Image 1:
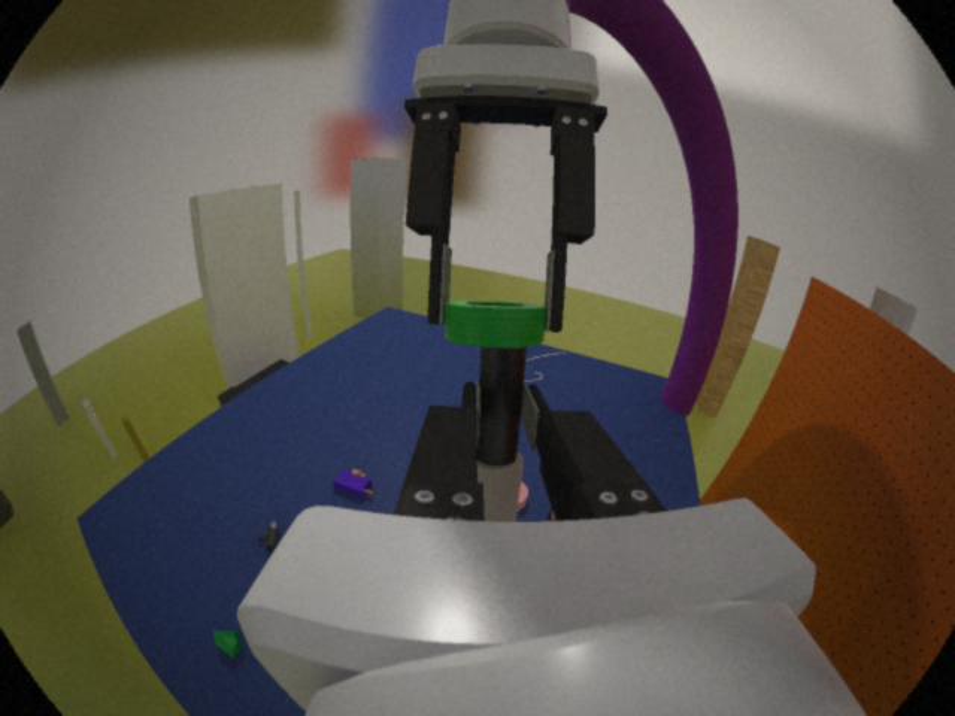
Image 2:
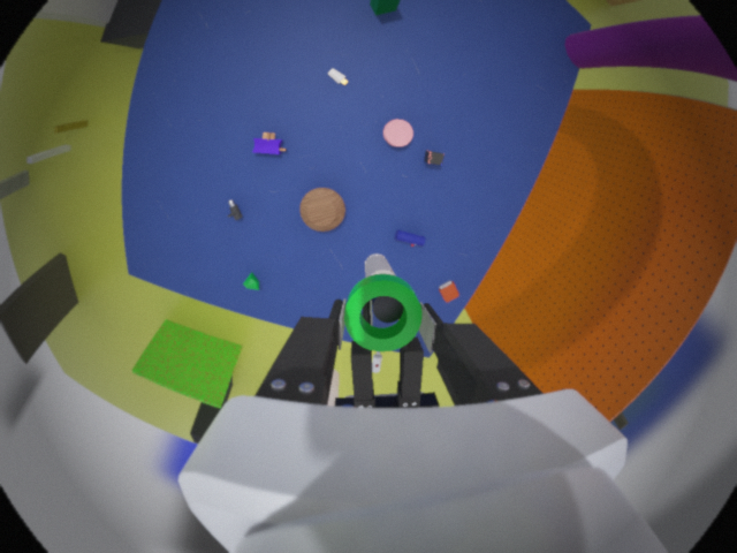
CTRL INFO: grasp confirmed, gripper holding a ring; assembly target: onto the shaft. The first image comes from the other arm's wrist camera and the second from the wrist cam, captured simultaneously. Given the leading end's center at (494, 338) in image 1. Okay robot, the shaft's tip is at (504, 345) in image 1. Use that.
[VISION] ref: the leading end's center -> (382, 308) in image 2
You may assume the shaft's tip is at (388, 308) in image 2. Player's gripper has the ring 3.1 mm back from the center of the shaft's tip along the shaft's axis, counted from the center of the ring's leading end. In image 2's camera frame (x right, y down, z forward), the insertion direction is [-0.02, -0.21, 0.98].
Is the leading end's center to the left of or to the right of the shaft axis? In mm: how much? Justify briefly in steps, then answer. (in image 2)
Leading end at (382, 308), shaft at (388, 308)
Gap along the axis ≈ 3.1 mm
Pushed straight on, it lands at (381, 306)
Its miss has a component of 6.5 px to the left
Scale that way ≈ 1.48 px/mm
Offset = 6.5 / 1.48 = 4.4 mm
Final answer: 4.4 mm left
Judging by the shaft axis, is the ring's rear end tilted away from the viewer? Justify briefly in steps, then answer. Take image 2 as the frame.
Leading end at (382, 308)
10 mm back along its center line: (382, 314)
If it were straight, that would be at (383, 313)
The difference has a component of 0.5 px away from the viewer
At about 1.48 px/mm, that's 0.5 / 1.48 = 0.3 mm
Its rear end leans asin(0.3 / 10) = 2° that way, so its leading end points toward the viewer
Final answer: Yes
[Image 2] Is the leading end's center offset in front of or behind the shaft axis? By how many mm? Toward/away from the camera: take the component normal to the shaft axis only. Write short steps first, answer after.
Image 2: leading end at (382, 308), shaft at (388, 308)
Image 1: leading end at (494, 338), shaft at (504, 345)
Let g be the gap along the axis, d the offset away from image 2's camera, and s the offset to the right in image 2
s ≈ -4.4 mm
In image 2 it looks -1.1 mm out along the axis: 0.34 g + 0.94 d + 0.03 s = -1.1
In image 1 it looks 3.2 mm out along the axis: 0.99 g - 0.13 d + 0.04 s = 3.2
Solving: g = 3.1 mm, d = -2.2 mm
Final answer: 2.2 mm in front
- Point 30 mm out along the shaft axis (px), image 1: (508, 282)
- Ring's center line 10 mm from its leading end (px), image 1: (495, 317)
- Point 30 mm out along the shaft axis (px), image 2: (393, 325)
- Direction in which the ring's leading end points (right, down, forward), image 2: [0.01, -0.26, 0.97]
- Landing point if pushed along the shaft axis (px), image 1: (494, 344)
